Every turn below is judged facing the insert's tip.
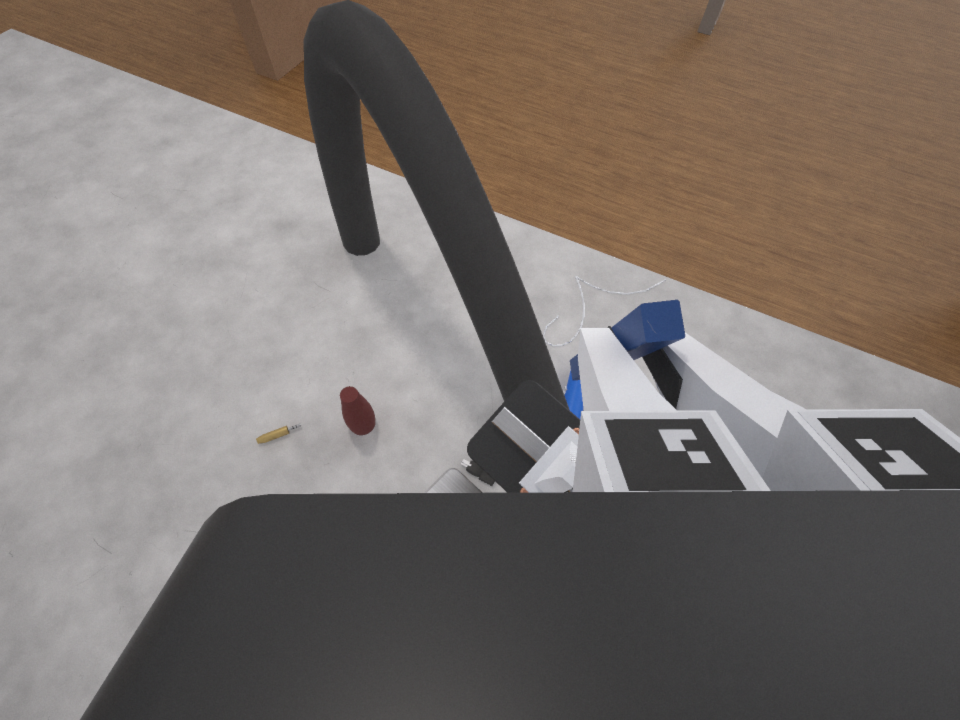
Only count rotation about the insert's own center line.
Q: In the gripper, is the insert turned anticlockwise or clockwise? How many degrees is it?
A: 6.0 deg clockwise
